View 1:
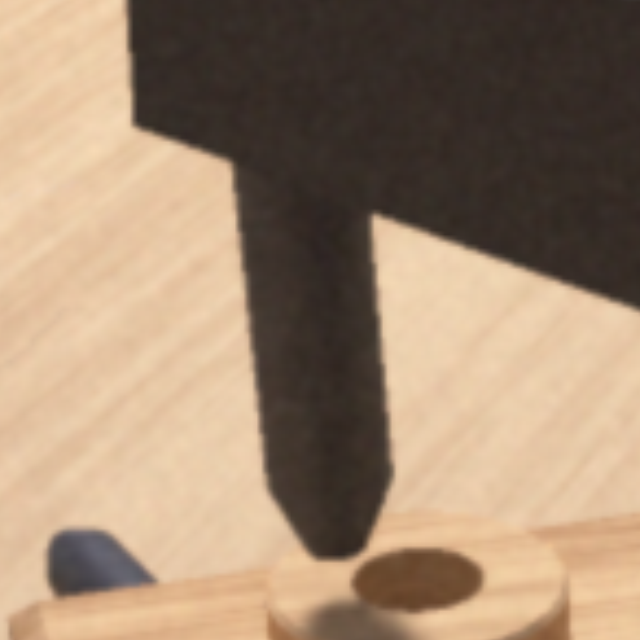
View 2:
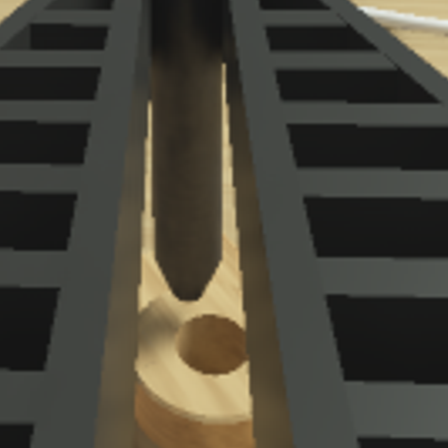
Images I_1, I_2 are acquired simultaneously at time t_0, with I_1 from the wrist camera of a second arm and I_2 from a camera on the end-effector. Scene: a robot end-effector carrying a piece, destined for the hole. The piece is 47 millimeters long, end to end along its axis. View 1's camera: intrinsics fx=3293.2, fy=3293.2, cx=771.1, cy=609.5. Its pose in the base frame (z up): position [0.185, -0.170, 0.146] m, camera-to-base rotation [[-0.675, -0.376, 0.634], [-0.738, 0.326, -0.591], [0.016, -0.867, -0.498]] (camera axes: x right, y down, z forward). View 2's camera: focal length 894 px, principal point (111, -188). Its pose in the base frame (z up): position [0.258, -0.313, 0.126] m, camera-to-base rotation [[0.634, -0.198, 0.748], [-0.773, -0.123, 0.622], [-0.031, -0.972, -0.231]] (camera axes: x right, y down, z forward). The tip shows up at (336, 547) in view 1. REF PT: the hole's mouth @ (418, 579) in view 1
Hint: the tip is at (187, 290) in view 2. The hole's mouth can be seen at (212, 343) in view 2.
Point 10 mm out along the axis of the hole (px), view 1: (411, 428)
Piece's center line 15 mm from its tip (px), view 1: (313, 311)
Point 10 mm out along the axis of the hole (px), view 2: (212, 262)
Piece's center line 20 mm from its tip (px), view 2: (186, 122)
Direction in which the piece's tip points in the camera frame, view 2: [0.02, 0.98, 0.19]
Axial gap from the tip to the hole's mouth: 3 mm
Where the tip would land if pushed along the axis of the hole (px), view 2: (187, 313)
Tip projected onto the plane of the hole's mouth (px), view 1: (339, 591)

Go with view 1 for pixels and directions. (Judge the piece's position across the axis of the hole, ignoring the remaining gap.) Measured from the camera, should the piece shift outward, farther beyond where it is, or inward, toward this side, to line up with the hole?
Outward
